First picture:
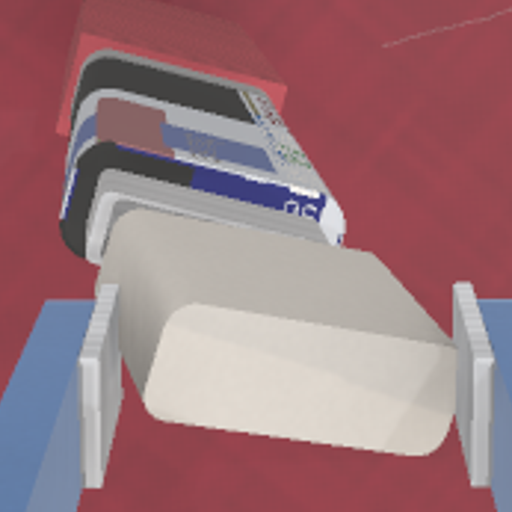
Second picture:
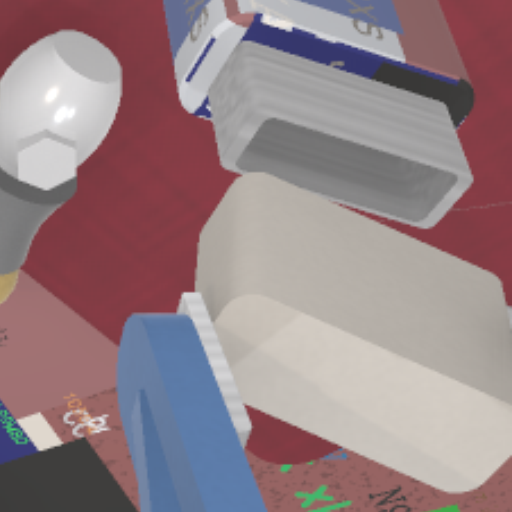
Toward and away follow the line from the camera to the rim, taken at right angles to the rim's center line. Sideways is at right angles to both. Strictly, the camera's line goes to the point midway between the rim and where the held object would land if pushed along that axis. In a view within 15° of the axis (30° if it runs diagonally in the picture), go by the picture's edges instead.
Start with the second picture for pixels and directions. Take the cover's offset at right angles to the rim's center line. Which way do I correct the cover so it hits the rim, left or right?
right
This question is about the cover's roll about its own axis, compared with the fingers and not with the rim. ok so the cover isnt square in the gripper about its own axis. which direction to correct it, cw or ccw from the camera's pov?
ccw
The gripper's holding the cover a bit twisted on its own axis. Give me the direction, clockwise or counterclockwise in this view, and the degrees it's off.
Clockwise, 18°
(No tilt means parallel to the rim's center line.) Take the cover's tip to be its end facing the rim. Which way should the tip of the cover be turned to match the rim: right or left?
Left
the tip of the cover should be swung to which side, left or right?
left
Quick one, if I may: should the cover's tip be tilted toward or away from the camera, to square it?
Toward
